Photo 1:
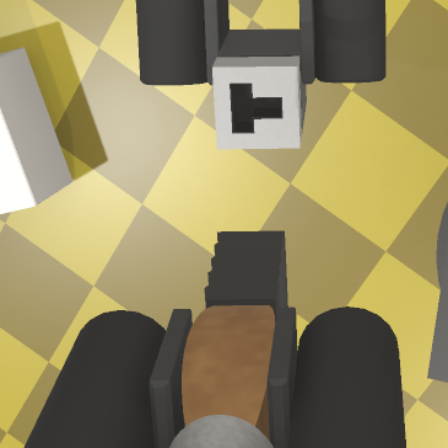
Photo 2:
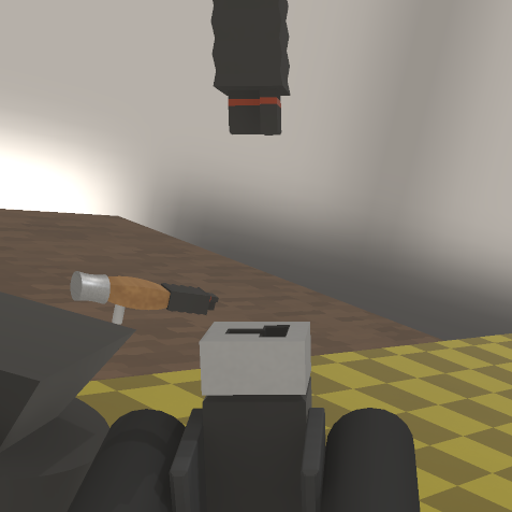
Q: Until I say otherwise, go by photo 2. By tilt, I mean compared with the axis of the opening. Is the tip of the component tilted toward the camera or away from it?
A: toward

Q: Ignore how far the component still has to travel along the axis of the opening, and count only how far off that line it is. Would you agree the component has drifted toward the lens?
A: No
